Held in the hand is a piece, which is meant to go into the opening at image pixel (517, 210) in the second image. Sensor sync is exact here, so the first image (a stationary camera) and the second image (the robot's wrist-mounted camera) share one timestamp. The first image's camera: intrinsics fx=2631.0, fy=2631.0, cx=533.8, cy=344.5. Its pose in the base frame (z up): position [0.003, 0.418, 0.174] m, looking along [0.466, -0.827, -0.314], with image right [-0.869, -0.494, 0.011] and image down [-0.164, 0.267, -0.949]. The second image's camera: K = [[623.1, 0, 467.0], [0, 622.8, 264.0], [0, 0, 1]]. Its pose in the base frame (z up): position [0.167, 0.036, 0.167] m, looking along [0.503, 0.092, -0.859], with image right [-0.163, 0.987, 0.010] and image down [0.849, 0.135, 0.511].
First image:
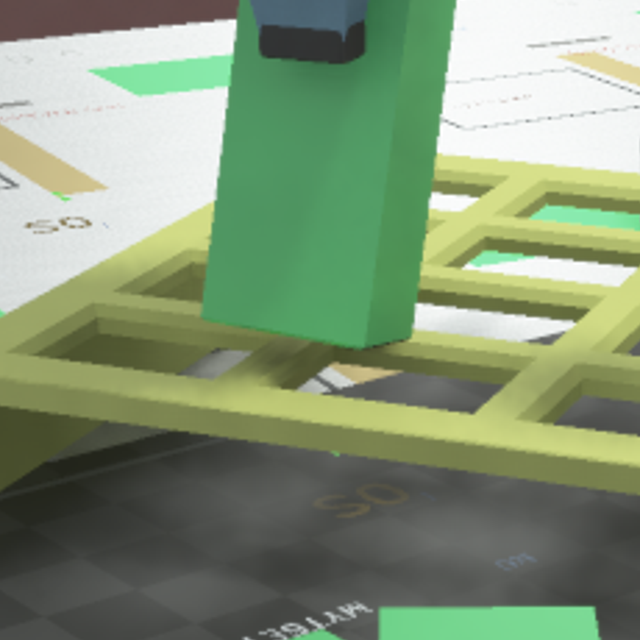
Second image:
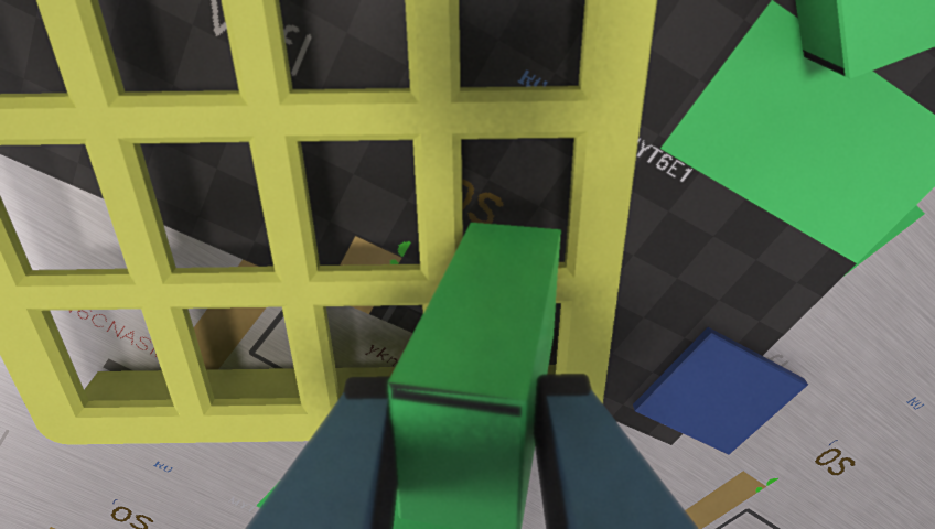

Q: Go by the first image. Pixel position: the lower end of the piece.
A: (307, 331)
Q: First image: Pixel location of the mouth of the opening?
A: (396, 371)
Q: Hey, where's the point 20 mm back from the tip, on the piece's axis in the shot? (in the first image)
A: (321, 216)
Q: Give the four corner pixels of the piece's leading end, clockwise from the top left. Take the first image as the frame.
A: (205, 321), (255, 313), (406, 340), (362, 350)
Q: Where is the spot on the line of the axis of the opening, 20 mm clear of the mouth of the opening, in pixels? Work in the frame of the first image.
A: (396, 258)
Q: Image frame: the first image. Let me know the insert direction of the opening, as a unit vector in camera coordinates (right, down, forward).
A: [-0.01, 0.95, 0.31]
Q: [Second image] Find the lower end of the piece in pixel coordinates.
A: (513, 279)
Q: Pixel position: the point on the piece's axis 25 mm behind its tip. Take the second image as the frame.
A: (497, 334)
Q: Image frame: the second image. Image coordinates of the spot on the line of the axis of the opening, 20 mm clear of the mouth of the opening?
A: (524, 250)
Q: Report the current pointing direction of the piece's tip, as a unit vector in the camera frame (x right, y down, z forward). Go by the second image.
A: [0.21, -0.45, 0.87]
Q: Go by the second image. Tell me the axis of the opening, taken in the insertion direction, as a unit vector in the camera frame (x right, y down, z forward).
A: [-0.01, -0.51, 0.86]
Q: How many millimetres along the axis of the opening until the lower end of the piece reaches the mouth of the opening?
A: 4.9 mm
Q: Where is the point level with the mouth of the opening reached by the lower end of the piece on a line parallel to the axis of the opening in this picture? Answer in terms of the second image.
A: (512, 269)
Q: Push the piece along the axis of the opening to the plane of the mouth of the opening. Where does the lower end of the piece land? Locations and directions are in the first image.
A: (307, 358)
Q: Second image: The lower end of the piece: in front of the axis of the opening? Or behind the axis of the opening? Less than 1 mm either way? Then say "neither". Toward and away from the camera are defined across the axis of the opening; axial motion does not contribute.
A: Behind
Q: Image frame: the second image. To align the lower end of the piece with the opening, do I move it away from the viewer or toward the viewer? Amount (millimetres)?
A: 16.6 mm toward
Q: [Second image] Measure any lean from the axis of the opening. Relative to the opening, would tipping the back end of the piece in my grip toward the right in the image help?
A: Yes
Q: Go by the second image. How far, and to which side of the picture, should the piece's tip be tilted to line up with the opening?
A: 12° to the left
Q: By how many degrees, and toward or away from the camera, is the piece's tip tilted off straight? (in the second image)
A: 5 degrees, away from the camera.
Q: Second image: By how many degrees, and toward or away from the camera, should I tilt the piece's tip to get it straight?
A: 5 degrees, toward the camera.
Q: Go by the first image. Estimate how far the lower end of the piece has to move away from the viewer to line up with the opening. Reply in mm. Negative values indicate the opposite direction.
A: -7.5
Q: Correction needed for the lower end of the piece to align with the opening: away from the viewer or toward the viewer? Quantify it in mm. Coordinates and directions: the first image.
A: 7.5 mm toward
